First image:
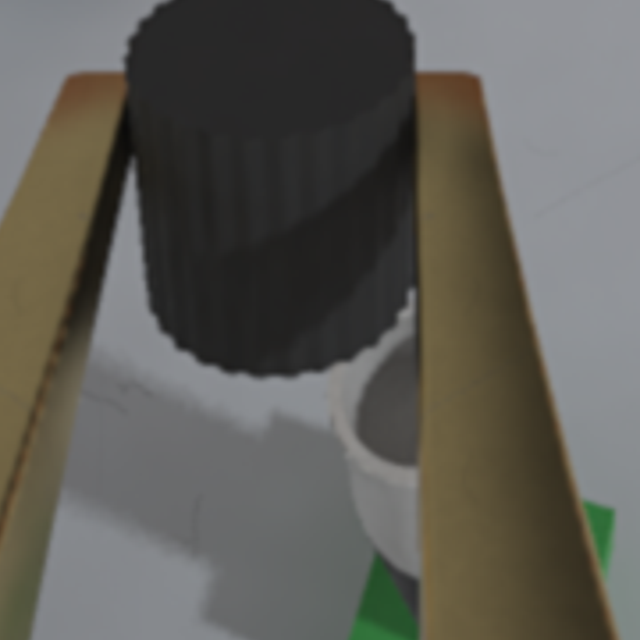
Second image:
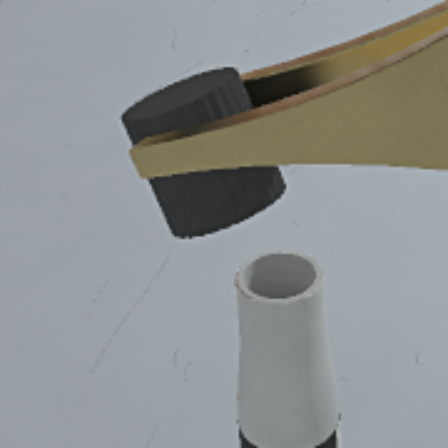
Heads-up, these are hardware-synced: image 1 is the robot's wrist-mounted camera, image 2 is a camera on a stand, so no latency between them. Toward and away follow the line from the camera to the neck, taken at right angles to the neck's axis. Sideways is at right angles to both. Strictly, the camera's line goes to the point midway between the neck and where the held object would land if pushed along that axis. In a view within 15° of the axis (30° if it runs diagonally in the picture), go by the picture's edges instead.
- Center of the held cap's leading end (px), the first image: (280, 275)
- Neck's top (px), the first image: (415, 389)
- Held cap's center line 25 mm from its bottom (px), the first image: (271, 51)
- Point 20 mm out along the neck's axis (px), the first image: (394, 324)
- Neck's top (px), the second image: (279, 275)
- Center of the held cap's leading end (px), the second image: (229, 209)
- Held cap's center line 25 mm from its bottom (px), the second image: (180, 95)
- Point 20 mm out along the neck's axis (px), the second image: (274, 198)
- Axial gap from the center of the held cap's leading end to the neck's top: 22.5 mm
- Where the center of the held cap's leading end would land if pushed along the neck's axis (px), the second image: (236, 297)
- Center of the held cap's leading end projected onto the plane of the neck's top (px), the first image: (316, 351)
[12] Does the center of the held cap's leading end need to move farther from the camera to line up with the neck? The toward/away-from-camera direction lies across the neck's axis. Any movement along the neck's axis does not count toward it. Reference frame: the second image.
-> Yes
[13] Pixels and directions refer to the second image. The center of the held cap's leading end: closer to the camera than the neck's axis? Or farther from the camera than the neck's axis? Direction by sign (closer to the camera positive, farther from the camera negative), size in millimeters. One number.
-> 6.1
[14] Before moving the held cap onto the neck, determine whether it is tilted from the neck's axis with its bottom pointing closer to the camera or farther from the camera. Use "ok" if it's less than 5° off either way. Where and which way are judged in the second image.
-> Closer
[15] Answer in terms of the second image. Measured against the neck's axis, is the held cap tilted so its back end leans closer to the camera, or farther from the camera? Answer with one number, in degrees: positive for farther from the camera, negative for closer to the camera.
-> 21
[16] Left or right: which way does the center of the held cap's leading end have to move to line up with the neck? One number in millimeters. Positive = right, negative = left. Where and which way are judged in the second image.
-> 9.2
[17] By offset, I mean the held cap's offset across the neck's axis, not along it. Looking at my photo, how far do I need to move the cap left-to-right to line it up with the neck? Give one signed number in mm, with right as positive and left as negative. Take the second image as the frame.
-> +9.2 mm
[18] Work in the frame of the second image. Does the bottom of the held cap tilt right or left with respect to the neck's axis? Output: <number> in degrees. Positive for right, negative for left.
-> 18
